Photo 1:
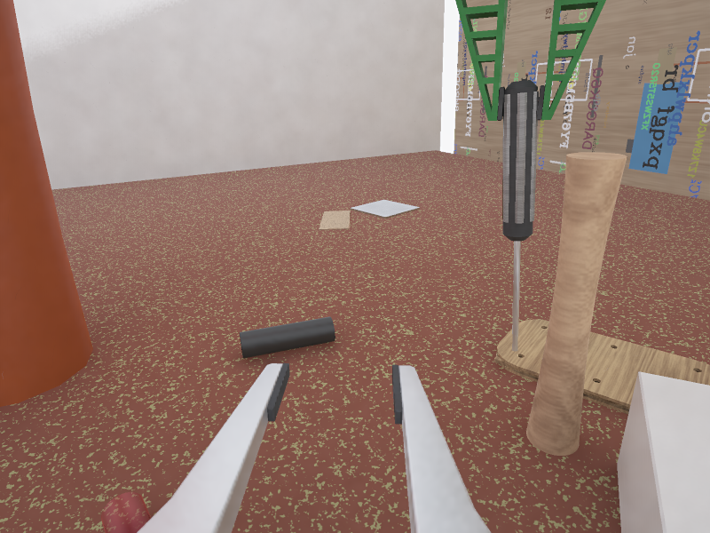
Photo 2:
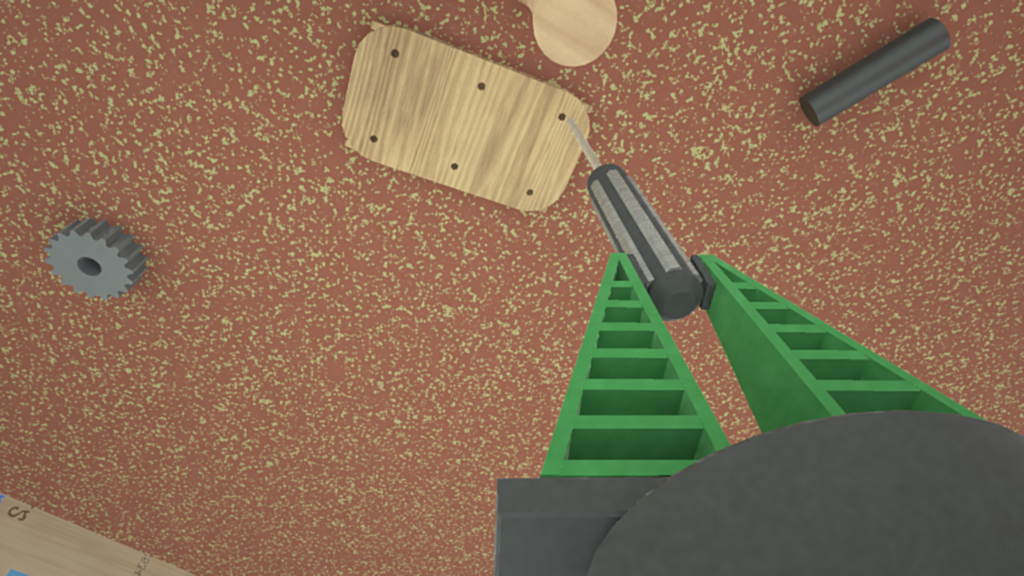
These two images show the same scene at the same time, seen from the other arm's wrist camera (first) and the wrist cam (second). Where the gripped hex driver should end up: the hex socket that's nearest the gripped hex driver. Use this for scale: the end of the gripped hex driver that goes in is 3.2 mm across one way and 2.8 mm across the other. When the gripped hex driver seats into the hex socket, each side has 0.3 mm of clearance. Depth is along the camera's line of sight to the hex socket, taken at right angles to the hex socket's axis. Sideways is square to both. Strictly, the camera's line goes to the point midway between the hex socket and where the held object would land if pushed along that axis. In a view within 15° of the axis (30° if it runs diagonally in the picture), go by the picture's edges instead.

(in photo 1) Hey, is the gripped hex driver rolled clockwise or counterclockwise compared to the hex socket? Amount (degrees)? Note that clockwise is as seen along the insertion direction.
Hard to tell from this view: somewhere between 9° clockwise and 24° counterclockwise. I'd look again from closer, or from another side.

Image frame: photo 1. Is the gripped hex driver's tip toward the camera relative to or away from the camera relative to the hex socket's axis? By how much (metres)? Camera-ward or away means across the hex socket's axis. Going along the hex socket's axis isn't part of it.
away, 0.001 m

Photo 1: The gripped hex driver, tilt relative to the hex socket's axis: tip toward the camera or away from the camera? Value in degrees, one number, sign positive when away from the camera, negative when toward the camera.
-1

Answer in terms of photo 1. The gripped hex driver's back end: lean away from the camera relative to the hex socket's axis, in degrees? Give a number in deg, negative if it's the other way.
1

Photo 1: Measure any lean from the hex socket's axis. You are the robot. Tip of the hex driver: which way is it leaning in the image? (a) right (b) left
a

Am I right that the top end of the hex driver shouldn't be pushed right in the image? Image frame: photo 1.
No
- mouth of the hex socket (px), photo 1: [520, 355]
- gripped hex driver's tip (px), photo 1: [514, 350]
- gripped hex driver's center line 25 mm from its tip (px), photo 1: [515, 308]
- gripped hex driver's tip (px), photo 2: [570, 120]
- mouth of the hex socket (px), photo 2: [562, 117]
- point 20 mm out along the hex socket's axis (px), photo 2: [567, 131]
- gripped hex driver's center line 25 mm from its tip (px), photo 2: [581, 140]
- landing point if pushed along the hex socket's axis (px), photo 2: [569, 118]
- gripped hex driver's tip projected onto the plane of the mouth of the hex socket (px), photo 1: [514, 354]
